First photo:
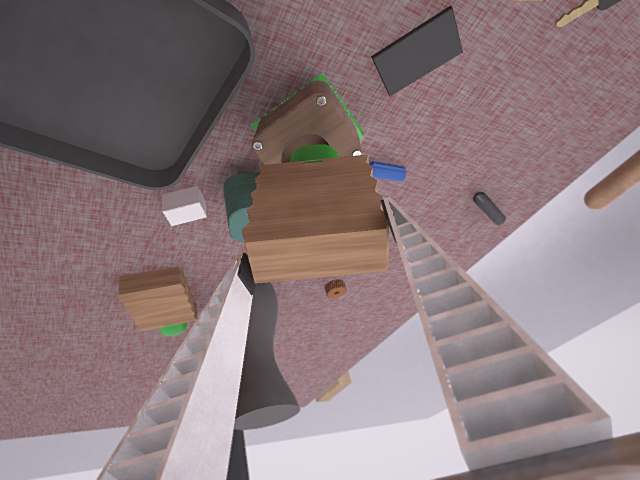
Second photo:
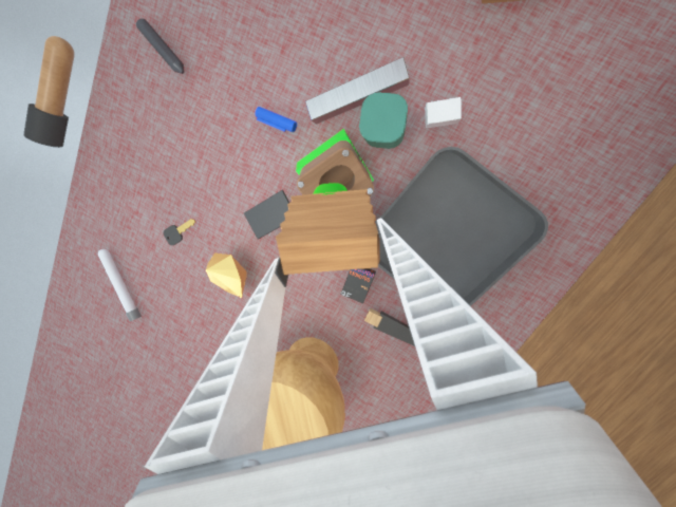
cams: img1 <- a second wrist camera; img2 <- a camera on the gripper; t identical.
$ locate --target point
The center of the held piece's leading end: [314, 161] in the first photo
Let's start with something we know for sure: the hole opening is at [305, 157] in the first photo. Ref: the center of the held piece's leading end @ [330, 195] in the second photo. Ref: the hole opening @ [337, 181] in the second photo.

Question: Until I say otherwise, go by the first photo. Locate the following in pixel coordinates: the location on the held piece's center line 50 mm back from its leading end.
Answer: [316, 201]
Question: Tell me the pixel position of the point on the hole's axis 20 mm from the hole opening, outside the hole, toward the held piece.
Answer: [305, 169]
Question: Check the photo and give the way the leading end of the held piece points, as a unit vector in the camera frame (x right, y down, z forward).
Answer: [-0.02, -0.55, 0.84]
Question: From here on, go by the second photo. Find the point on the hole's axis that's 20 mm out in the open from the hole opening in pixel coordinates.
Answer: [337, 189]
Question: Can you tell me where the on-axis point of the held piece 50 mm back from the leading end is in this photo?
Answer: [329, 220]
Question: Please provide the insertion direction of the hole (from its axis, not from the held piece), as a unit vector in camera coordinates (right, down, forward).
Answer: [0.00, -0.52, 0.86]
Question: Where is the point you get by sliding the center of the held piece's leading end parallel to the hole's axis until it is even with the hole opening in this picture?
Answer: [330, 187]
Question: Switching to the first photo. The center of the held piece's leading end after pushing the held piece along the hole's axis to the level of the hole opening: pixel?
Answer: [314, 149]
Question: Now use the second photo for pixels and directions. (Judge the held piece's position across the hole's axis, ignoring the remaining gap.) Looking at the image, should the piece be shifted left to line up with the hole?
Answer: No
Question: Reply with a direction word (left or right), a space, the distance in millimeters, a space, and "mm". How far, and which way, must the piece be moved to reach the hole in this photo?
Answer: right 5.5 mm
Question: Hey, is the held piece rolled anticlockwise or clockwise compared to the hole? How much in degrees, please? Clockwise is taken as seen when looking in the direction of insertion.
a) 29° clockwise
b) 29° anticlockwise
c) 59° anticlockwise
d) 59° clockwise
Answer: a
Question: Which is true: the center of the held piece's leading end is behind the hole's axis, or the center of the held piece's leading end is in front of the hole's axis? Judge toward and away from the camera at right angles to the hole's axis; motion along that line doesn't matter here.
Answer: Behind
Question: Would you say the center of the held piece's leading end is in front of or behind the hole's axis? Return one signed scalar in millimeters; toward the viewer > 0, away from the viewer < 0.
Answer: -5.0
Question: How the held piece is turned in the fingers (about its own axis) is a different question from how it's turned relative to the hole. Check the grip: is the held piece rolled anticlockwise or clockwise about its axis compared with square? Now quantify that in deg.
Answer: Clockwise, 18°
